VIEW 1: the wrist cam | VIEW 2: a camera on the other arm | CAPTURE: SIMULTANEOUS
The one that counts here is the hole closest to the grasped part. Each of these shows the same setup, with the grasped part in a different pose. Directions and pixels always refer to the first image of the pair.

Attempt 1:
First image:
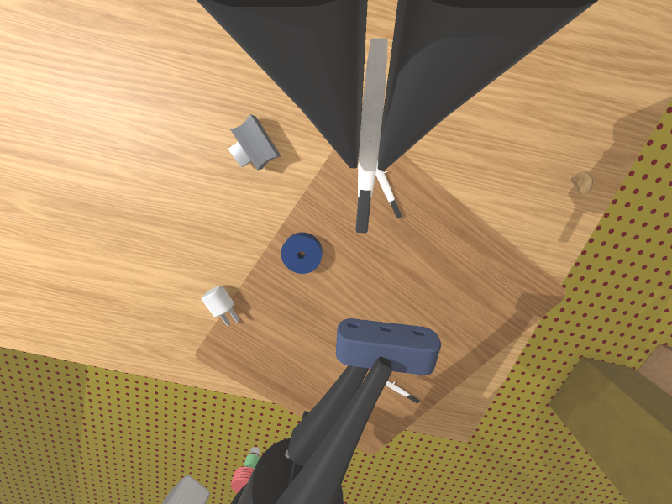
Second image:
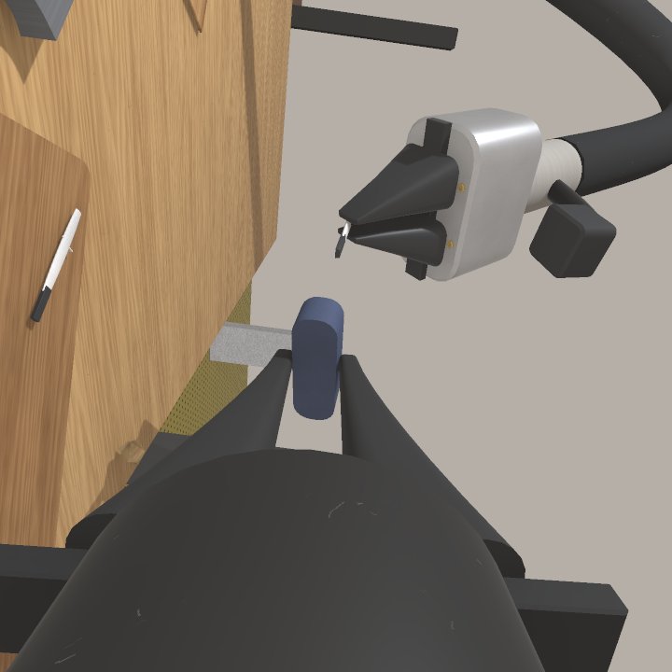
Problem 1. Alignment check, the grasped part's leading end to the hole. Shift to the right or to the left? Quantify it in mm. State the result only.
0.0 mm
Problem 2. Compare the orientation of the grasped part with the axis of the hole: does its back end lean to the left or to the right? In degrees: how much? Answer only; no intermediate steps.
0 deg
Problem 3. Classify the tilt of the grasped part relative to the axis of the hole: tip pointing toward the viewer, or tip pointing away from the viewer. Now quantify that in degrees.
0 deg
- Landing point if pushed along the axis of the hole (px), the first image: (352, 325)
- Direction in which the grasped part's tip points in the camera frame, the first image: [-0.04, 0.90, 0.43]

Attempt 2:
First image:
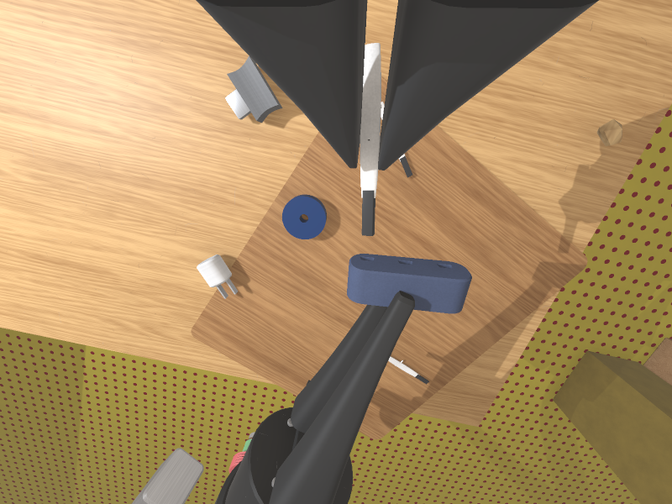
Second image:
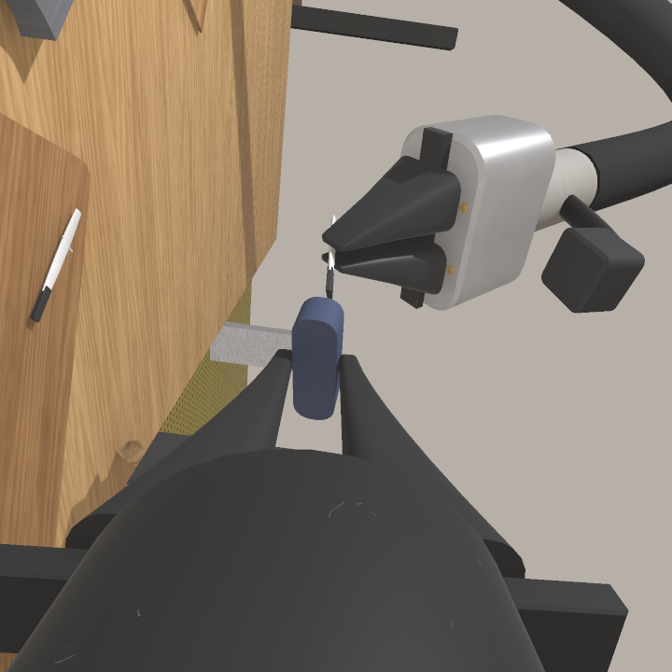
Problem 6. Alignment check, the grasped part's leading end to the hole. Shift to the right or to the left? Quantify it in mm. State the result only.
Right, 0.8 mm
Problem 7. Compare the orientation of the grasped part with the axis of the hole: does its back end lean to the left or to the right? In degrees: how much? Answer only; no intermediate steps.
Left, 4 deg
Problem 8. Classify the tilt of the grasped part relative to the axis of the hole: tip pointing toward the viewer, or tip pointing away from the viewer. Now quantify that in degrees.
Toward, 8 deg
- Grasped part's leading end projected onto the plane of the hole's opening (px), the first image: (364, 261)
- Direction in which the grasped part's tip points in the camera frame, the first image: [0.01, 0.96, 0.29]
